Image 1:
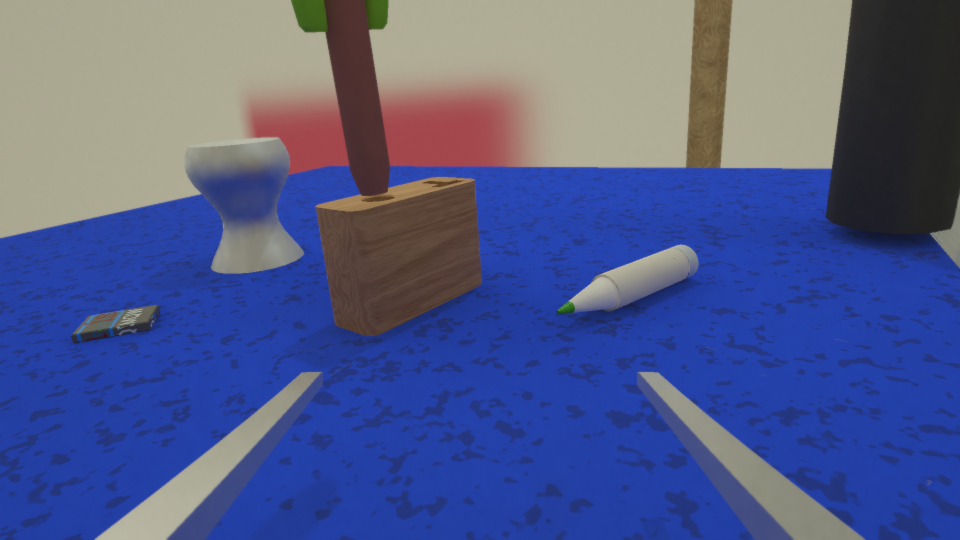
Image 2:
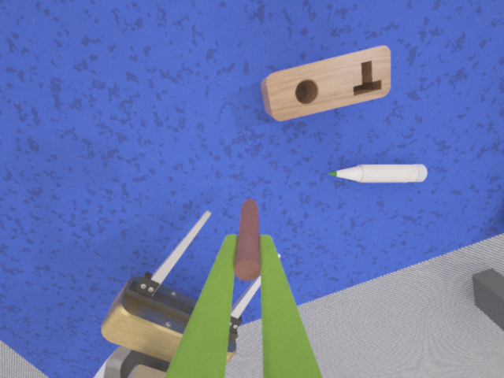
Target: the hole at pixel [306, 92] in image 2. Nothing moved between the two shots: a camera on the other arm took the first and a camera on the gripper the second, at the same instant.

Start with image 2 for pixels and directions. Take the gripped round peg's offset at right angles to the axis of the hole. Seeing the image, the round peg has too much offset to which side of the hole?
The left
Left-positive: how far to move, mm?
-41 mm
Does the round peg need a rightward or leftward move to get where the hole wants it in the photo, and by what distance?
Rightward, 41 mm
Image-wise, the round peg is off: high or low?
Low
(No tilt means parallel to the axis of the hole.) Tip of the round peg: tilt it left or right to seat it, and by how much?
Left by 2°
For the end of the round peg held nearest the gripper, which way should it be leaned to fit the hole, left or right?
right
